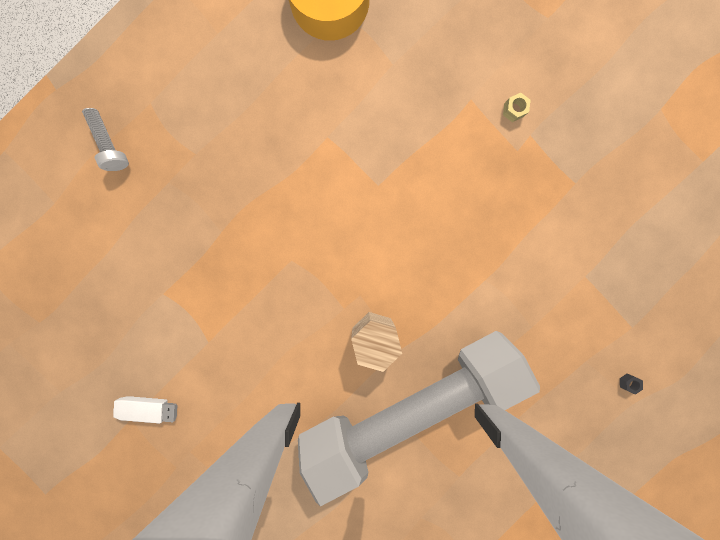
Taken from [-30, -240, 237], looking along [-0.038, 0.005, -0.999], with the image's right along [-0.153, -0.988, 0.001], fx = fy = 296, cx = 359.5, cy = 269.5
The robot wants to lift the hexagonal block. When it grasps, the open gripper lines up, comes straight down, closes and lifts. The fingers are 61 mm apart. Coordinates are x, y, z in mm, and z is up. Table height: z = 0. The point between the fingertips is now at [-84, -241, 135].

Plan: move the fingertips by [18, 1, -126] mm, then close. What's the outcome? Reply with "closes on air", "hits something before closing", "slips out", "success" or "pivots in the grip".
closes on air
